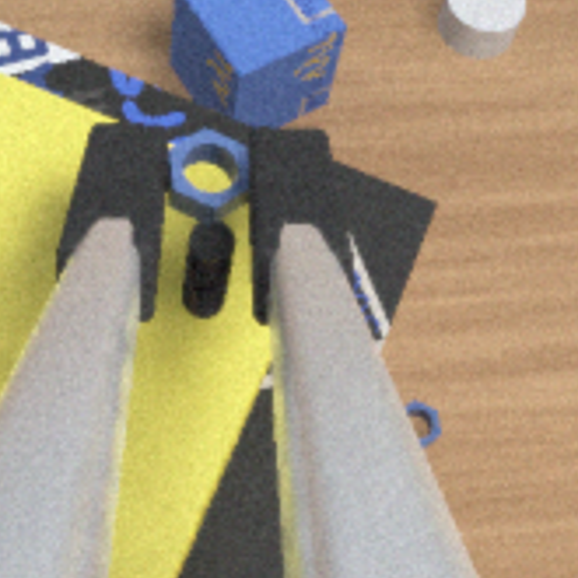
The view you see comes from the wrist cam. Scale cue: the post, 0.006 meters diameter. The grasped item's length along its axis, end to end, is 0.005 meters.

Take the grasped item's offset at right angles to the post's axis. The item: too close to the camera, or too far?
Too far
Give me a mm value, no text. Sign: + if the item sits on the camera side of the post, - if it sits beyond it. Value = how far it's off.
-7
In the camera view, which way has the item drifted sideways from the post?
To the left
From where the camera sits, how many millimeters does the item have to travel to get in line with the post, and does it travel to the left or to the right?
2 mm, to the right
